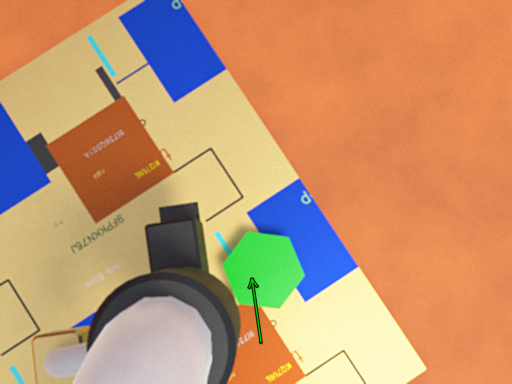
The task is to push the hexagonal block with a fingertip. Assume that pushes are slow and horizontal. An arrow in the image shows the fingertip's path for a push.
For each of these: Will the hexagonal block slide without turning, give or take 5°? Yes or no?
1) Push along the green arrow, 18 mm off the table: No
